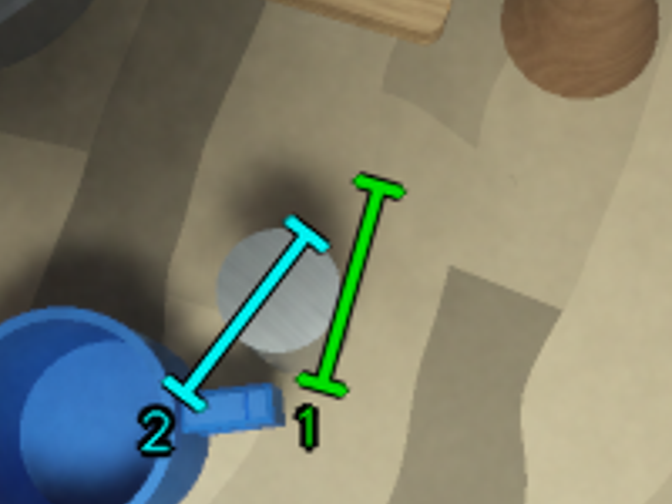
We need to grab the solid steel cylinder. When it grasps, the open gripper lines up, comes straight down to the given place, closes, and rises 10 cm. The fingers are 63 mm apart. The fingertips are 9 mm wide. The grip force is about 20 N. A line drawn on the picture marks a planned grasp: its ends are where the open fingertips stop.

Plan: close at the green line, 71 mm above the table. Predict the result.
A finger catches its edge, and pushes it aside.
